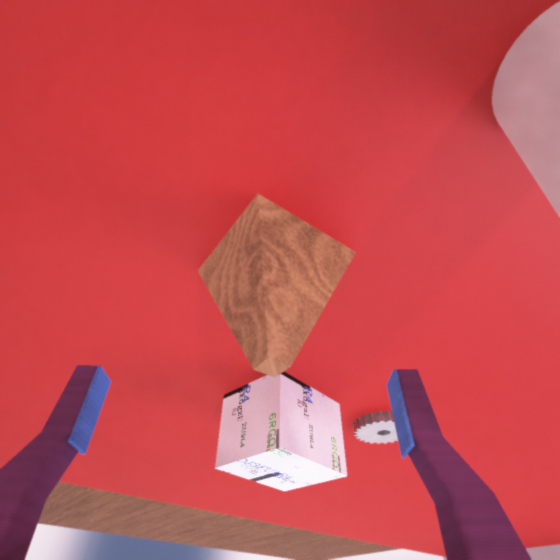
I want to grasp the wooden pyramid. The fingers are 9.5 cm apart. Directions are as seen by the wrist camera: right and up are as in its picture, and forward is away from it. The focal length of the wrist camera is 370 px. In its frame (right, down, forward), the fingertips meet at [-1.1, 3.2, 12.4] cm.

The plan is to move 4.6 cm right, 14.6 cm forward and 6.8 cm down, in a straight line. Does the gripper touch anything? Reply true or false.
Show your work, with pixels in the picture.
Path of the gripper's tip: [248, 375] to [328, 417]
Height above the table: 6.8 cm to 1.5 cm
After 13.7 cm, a finger hits the box at [249, 416].
Answer: true

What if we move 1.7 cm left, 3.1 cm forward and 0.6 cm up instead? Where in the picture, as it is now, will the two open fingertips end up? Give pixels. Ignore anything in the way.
[100, 340] and [327, 342]

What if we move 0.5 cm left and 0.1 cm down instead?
[90, 376] and [373, 380]

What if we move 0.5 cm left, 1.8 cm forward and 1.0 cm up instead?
[115, 334] and [363, 337]

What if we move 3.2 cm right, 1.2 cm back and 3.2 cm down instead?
[193, 488] and [506, 491]
